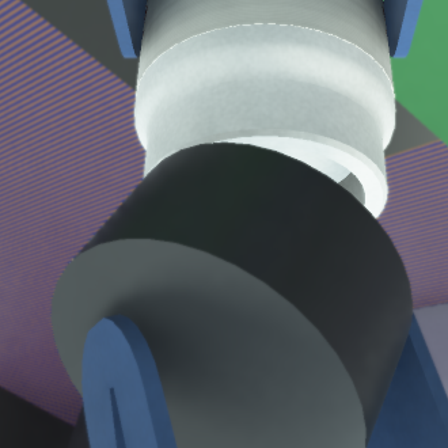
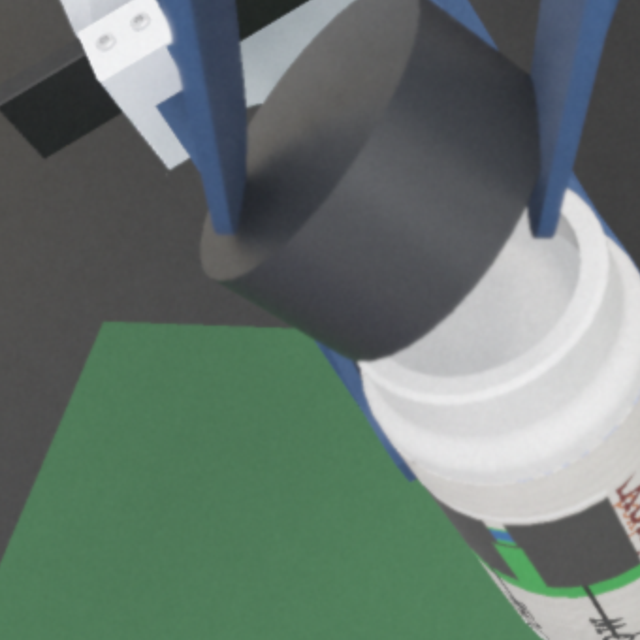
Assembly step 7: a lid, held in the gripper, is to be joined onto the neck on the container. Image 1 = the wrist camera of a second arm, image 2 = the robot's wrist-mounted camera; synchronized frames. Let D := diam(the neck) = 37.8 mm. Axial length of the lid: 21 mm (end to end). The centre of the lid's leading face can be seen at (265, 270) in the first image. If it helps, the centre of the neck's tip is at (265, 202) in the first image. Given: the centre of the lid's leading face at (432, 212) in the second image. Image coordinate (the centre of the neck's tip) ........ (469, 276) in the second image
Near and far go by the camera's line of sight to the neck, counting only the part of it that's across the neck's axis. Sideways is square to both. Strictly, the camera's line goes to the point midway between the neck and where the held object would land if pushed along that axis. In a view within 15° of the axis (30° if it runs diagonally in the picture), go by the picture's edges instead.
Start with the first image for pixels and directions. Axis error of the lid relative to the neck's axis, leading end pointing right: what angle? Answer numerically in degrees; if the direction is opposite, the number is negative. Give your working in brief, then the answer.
Leading end at (265, 270)
20 mm back along its center line: (202, 375)
If it were straight, that would be at (265, 415)
The difference has a component of 62.3 px left
At about 7.88 px/mm, that's 62.3 / 7.88 = 7.9 mm
Its back end leans asin(7.9 / 20) = 23° that way, so its leading end points right
So: 23
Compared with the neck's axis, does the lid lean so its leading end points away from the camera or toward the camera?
Away
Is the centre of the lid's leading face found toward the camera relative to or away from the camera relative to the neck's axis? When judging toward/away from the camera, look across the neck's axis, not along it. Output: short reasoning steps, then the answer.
The first image: leading end at (265, 270), neck at (265, 202)
The second image: leading end at (432, 212), neck at (469, 276)
Let g be the gap along the axis, d the offset away from the first image's camera, and s the offset to the right in the first image
s ≈ 0.0 mm
In the first image it looks 9.5 mm out along the axis: 0.87 g + 0.5 d = 9.5
In the second image it looks 9.5 mm out along the axis: 0.64 g - 0.76 d + 0.05 s = 9.5
Solving: g = 12.2 mm, d = -2.2 mm
So: Toward
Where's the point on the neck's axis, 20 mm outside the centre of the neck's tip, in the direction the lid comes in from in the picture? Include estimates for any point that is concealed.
(265, 329)
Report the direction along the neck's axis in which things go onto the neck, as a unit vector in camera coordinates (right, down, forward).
[0.00, -0.75, 0.67]
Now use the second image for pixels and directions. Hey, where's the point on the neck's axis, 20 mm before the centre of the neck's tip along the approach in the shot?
(419, 185)
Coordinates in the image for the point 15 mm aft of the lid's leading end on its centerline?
(342, 151)
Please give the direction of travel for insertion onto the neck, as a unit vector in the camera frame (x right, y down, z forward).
[0.35, 0.64, 0.69]
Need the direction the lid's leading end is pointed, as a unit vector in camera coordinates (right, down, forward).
[0.76, 0.53, 0.37]
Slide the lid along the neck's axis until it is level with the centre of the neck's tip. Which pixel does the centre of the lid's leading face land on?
(462, 266)
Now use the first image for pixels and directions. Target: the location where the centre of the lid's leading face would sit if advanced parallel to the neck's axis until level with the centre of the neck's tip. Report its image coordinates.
(265, 195)
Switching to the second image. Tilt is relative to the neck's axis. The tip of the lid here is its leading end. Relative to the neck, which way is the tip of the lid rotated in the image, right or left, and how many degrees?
Right, 25 degrees
